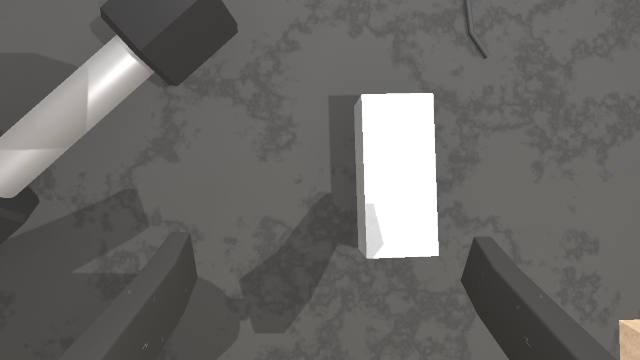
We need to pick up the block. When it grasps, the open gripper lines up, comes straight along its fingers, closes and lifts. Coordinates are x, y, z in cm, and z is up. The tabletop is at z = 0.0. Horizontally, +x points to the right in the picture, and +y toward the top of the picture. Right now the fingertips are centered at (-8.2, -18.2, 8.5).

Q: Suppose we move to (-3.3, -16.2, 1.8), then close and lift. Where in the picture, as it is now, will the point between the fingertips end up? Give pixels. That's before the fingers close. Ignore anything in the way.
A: (411, 196)

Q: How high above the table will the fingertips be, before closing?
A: 1.8 cm

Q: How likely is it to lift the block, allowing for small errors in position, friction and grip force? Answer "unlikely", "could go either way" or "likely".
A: likely

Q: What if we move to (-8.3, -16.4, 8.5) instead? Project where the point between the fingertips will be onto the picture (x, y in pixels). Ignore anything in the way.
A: (329, 208)

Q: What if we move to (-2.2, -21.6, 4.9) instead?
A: (454, 313)

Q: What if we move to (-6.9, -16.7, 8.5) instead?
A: (368, 216)
